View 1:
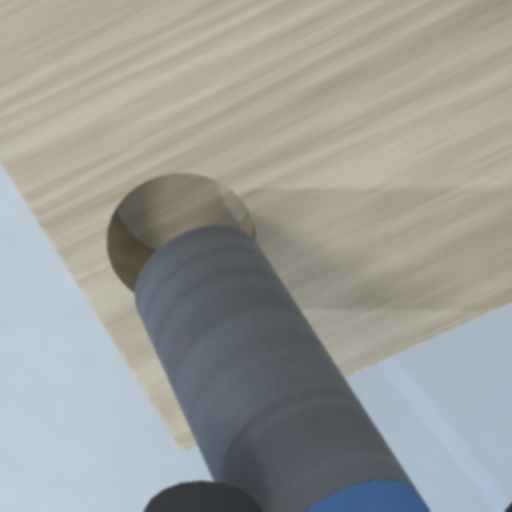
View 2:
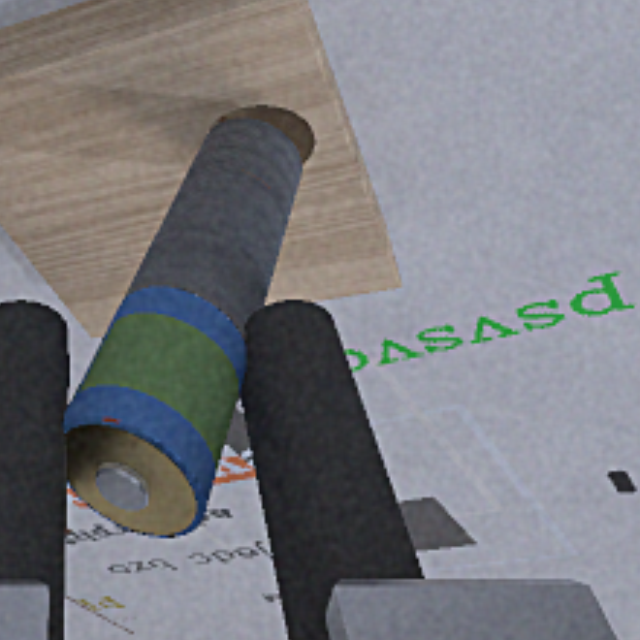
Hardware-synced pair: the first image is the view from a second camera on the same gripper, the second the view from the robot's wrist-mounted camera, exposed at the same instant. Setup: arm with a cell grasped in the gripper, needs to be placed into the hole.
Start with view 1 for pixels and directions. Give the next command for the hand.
Tilt the cell's tail end 19° left and 11° toward the camera, pivoting on its tip. Shift the cell 2.4 mm left and 2.5 mm toward the camera. Then push it straight in.
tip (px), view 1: [199, 280]
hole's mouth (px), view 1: [181, 242]
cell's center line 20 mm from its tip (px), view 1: [255, 382]
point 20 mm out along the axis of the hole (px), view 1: [180, 316]
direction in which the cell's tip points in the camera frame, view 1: [-0.40, -0.48, 0.78]
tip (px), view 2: [251, 160]
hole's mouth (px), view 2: [258, 144]
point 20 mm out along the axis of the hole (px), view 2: [269, 231]
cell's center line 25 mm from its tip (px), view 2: [216, 248]
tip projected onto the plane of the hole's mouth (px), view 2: [248, 134]
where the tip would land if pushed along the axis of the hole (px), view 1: [199, 257]
